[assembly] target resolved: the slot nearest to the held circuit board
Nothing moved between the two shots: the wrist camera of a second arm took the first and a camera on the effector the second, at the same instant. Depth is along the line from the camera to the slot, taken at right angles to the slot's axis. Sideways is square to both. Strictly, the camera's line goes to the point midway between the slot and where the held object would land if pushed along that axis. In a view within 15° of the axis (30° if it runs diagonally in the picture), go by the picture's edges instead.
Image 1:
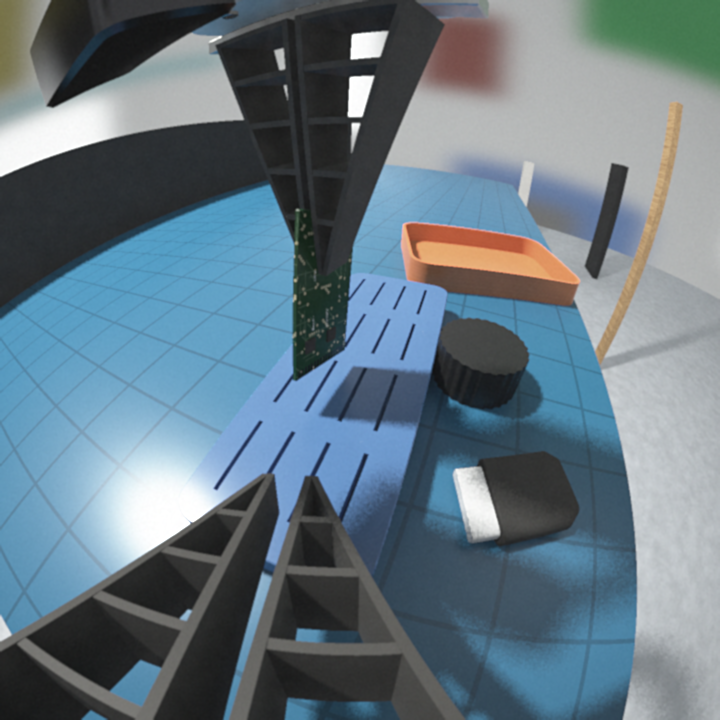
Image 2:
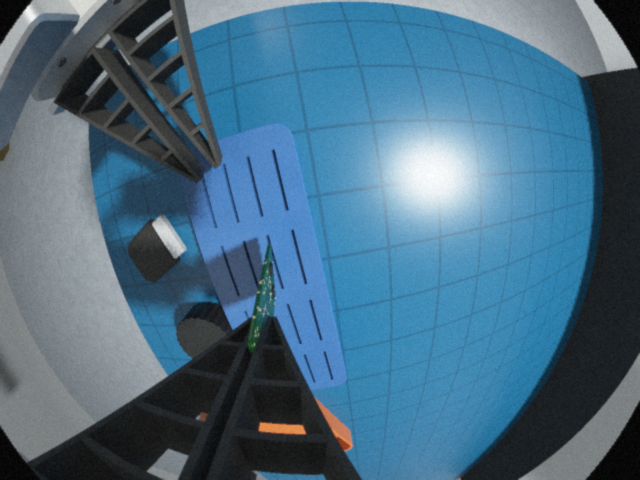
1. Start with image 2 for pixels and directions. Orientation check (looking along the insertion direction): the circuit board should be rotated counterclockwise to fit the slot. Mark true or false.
True
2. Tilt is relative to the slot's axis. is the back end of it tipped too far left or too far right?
right
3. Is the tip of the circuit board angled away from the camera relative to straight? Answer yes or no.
no
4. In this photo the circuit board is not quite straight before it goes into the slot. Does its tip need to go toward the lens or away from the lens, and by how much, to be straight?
Away from the lens, 10°
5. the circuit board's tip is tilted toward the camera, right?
yes
